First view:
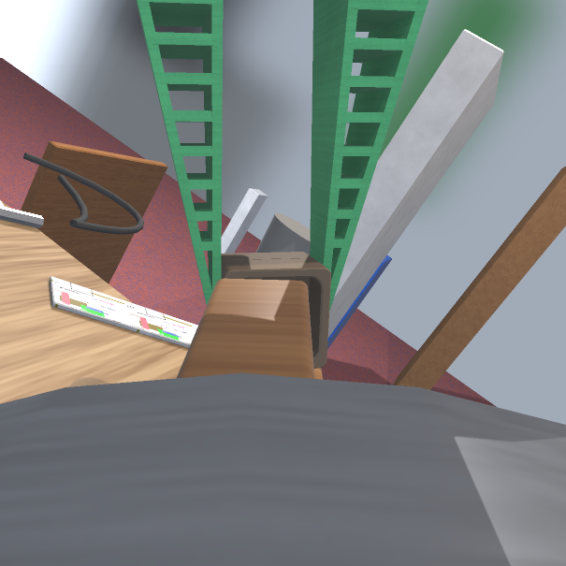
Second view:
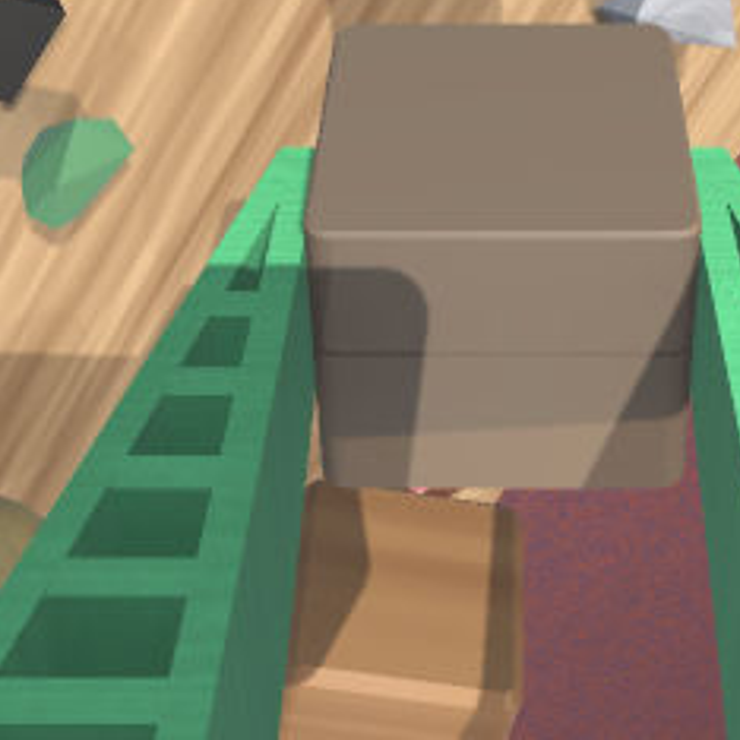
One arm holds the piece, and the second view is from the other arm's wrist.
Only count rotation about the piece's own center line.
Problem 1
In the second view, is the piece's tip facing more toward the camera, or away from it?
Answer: toward
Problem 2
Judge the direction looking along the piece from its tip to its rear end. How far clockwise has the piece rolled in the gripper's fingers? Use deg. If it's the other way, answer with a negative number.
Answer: 0
